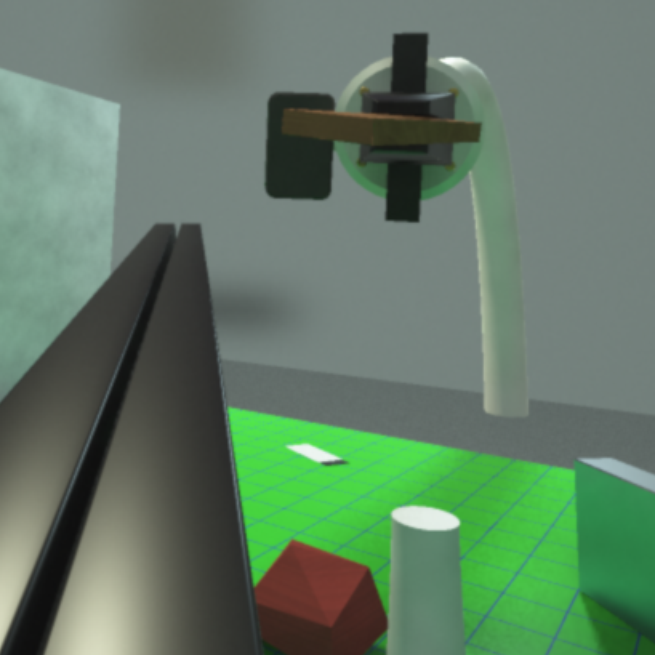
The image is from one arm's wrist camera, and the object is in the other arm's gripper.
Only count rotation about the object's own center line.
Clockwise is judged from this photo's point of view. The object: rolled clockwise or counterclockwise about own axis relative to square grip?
clockwise
